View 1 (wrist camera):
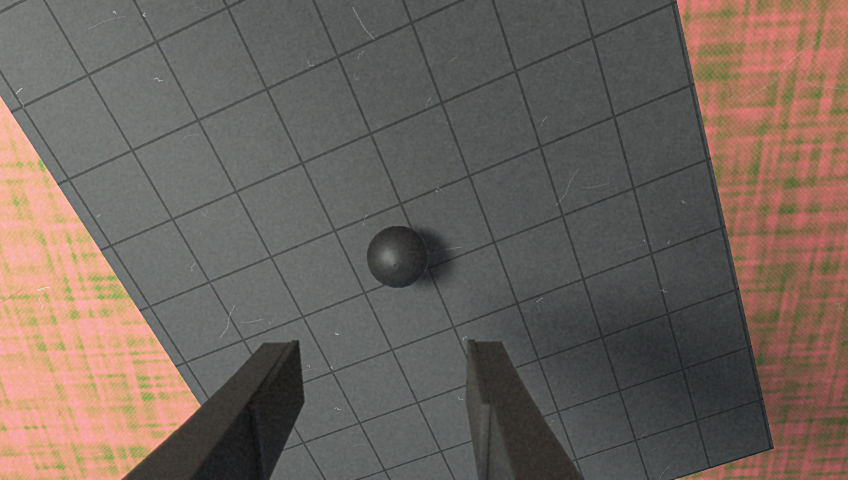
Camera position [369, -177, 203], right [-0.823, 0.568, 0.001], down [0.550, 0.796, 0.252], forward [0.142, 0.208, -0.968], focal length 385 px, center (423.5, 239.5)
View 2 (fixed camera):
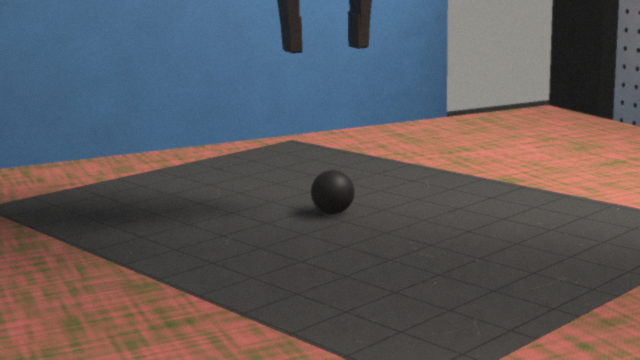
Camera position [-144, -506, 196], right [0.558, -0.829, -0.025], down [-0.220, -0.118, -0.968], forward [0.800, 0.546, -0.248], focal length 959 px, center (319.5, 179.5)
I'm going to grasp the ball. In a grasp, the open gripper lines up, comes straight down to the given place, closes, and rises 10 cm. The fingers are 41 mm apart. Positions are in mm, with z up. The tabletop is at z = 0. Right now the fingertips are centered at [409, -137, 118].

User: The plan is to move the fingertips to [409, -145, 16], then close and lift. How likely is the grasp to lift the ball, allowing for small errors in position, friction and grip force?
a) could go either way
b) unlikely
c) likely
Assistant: c

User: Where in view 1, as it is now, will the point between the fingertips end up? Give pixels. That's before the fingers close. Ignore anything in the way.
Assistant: [394, 241]

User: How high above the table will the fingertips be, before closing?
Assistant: 16 mm
